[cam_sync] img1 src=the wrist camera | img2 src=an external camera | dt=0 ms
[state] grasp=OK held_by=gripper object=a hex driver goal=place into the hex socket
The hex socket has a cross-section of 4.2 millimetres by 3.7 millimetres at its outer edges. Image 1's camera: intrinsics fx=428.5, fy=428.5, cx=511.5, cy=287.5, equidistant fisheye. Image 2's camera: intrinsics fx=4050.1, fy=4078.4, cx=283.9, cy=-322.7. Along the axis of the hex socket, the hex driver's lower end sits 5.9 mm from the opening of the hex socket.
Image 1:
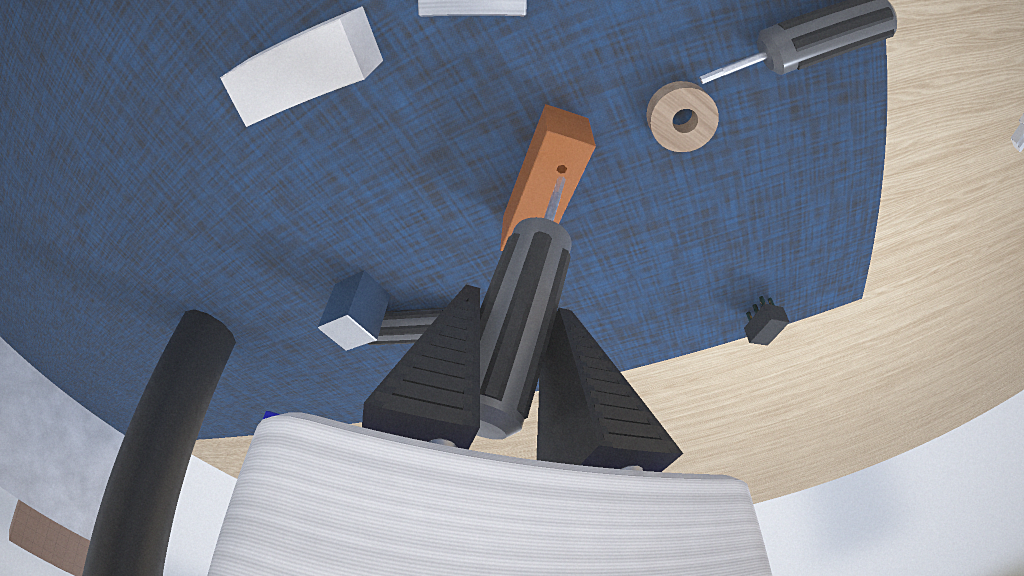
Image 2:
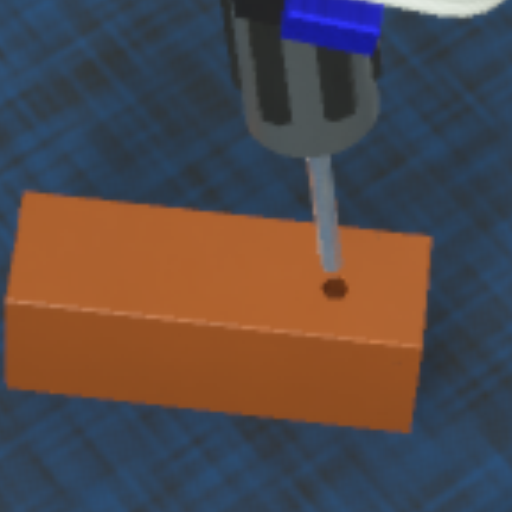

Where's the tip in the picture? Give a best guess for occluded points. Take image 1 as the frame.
(561, 179)
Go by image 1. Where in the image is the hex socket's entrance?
(561, 169)
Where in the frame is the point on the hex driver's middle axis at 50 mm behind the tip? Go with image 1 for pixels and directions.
(529, 278)
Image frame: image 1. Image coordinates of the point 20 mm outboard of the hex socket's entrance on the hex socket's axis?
(564, 198)
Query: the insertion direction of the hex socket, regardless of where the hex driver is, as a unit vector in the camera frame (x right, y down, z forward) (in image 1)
[0.04, -0.73, 0.68]
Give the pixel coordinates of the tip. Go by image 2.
(331, 266)
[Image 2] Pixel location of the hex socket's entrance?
(335, 287)
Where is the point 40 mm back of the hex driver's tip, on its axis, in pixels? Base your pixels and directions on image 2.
(307, 75)
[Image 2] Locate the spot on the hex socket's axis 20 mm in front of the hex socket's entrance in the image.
(343, 217)
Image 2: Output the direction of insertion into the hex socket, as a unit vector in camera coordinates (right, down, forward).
[-0.05, 0.63, 0.78]
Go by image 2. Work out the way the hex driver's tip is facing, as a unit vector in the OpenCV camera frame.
[0.09, 0.77, 0.63]
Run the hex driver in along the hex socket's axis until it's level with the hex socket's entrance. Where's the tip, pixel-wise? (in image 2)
(329, 286)
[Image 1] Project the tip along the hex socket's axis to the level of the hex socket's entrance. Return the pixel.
(560, 171)
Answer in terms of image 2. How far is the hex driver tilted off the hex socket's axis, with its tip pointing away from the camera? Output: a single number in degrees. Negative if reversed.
-11
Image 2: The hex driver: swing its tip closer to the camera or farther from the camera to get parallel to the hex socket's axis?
farther
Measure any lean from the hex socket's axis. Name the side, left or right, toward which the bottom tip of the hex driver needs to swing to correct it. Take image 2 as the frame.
left
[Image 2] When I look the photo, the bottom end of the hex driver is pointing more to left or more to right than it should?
right
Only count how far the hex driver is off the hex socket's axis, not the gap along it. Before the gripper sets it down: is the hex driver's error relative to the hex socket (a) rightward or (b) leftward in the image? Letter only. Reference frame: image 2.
b
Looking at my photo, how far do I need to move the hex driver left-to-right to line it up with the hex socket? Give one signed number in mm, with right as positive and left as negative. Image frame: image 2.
+0.9 mm
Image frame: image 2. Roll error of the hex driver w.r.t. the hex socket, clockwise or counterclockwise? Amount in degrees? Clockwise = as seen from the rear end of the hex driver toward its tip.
Can't tell exactly from this view: somewhere between 20 deg clockwise and 11 deg counterclockwise. I'd look again from closer, or from another side.
